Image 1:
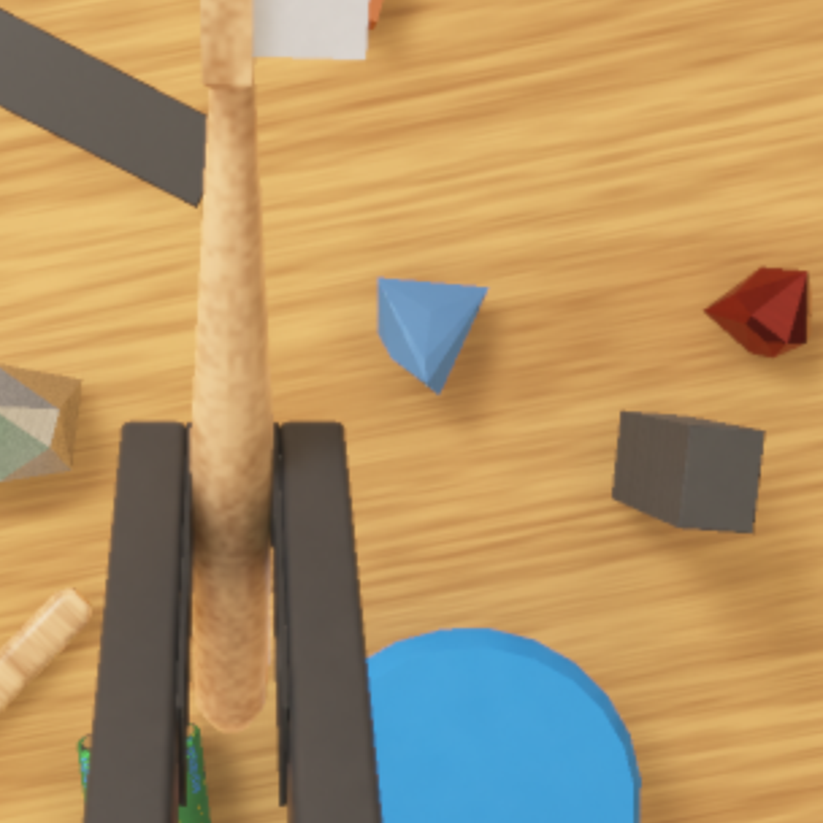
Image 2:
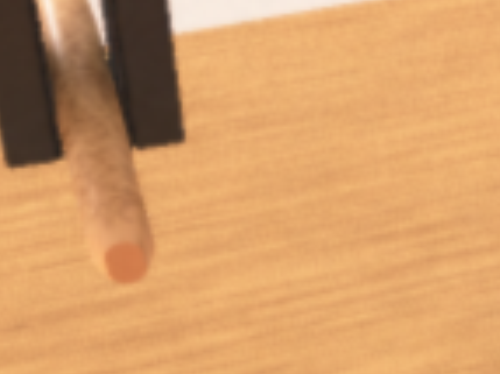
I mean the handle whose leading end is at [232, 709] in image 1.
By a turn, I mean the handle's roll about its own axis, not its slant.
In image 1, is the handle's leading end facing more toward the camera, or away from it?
Away
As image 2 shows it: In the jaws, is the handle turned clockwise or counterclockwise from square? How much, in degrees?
Counterclockwise, 5°
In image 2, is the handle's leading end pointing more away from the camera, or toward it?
Toward
